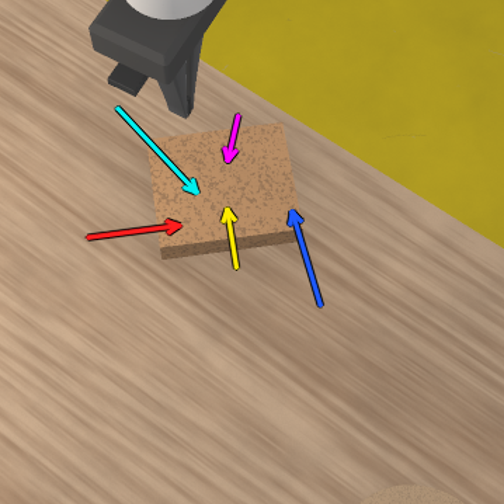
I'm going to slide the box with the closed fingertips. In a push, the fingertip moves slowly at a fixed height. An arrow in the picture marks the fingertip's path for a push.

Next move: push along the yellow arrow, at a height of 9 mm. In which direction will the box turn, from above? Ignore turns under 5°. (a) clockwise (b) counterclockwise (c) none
c
